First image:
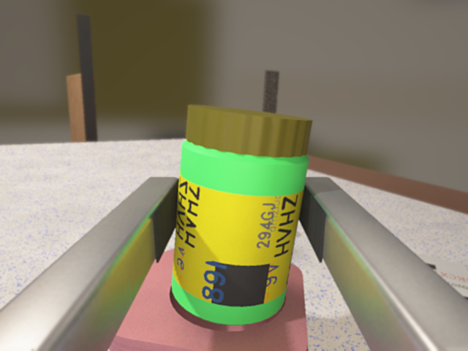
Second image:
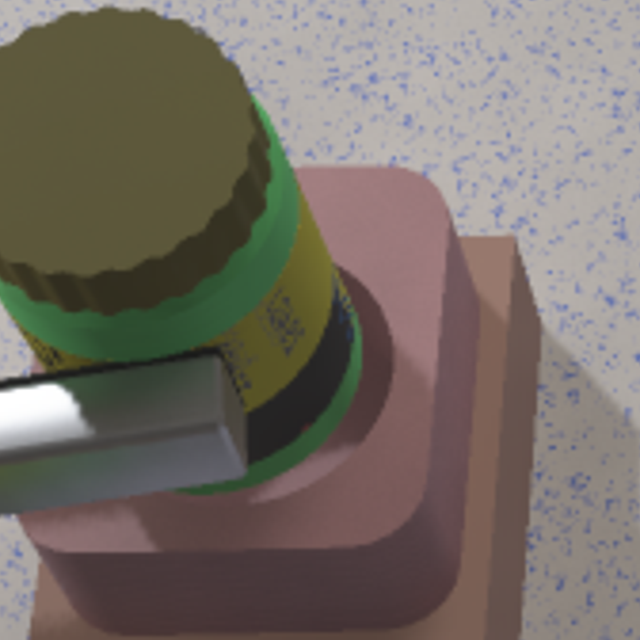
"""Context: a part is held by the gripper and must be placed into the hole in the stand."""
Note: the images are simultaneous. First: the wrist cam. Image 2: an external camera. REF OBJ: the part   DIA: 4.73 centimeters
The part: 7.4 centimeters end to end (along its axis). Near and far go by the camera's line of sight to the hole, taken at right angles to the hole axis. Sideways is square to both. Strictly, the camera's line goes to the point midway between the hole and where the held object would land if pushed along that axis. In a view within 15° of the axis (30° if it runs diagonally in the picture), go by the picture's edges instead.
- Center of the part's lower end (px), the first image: (228, 288)
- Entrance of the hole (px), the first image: (228, 289)
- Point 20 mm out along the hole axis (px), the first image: (230, 247)
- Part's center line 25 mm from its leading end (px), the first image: (235, 234)
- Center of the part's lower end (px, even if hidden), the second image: (219, 369)
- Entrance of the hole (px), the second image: (242, 373)
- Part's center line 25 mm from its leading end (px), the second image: (181, 297)
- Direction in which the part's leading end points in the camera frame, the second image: [-0.01, 0.41, 0.91]
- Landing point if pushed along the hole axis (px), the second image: (223, 376)
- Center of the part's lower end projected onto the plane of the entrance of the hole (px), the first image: (228, 294)

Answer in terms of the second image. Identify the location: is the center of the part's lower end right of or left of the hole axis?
Left

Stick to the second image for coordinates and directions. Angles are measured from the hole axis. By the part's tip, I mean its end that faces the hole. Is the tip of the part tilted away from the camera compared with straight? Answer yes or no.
yes

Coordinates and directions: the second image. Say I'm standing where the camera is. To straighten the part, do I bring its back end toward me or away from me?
Away
